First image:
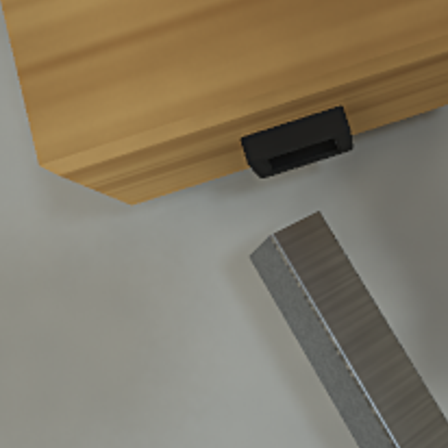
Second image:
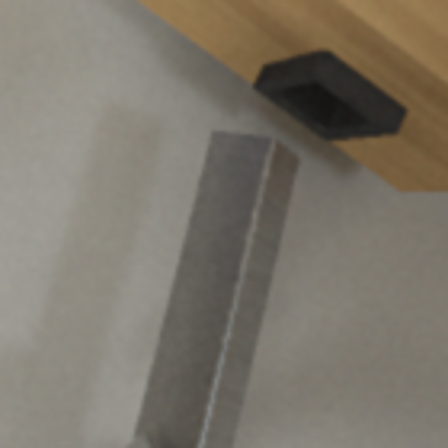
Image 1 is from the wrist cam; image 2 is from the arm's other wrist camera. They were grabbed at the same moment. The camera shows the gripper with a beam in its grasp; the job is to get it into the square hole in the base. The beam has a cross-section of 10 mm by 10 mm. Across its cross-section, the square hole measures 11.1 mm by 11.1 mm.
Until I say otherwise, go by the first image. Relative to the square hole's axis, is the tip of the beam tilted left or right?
Left
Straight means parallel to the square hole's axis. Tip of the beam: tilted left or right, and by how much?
Left by 14°
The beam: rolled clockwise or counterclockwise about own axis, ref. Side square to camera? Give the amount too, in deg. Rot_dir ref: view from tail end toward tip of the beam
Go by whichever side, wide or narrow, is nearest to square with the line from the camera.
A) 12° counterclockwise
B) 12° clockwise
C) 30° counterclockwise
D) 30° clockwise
D
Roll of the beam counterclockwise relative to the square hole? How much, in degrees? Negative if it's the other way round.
-33
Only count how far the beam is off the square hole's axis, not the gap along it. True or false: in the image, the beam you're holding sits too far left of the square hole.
True
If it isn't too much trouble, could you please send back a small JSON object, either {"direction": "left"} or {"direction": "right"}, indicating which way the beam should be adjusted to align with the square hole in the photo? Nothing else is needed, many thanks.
{"direction": "right"}
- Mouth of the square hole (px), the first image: [303, 156]
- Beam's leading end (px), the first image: [283, 234]
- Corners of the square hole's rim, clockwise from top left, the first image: [265, 160], [335, 138], [338, 151], [274, 172]
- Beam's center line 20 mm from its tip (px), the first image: [351, 347]
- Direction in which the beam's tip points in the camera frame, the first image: [-0.51, -0.83, 0.23]
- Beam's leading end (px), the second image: [255, 144]
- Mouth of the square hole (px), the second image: [321, 108]
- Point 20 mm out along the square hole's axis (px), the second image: [264, 221]
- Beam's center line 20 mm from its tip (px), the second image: [223, 276]
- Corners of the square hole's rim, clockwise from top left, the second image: [271, 92], [317, 83], [374, 126], [324, 131]
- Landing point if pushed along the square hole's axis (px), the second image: [287, 84]
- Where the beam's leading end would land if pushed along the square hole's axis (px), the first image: [264, 168]
